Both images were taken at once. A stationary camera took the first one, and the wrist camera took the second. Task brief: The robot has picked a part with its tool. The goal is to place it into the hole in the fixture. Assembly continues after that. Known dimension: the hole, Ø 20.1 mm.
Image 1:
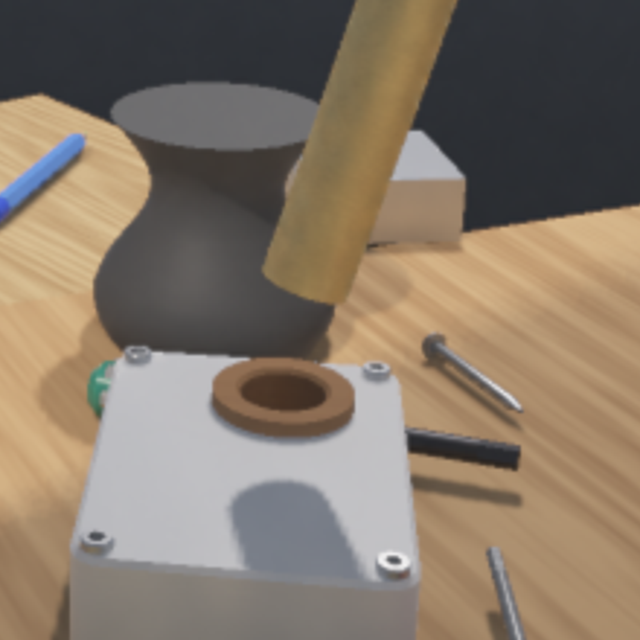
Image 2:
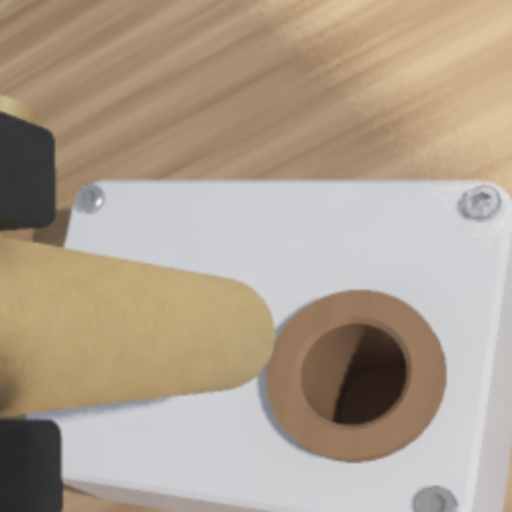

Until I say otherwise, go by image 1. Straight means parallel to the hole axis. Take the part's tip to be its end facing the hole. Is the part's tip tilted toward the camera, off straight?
Yes.
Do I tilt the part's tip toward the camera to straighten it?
No.
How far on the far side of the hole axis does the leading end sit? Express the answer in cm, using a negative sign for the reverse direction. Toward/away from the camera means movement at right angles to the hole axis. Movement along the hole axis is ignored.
-1.37
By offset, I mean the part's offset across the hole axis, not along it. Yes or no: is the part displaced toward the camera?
Yes
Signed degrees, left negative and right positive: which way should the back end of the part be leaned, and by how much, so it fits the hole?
-16°
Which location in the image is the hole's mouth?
[283, 388]
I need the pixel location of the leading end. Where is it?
[304, 283]
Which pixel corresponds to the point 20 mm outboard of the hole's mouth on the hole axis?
[287, 309]
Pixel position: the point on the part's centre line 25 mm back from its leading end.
[342, 178]
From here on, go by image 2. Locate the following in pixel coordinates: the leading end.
[218, 334]
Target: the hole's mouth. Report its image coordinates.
[351, 372]
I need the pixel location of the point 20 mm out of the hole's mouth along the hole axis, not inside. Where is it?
[321, 342]
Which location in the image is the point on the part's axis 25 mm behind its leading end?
[168, 332]
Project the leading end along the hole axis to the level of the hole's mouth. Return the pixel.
[277, 383]
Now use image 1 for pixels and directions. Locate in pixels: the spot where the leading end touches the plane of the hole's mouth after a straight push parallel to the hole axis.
[297, 417]
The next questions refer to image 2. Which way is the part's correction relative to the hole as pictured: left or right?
Right
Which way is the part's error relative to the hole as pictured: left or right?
Left
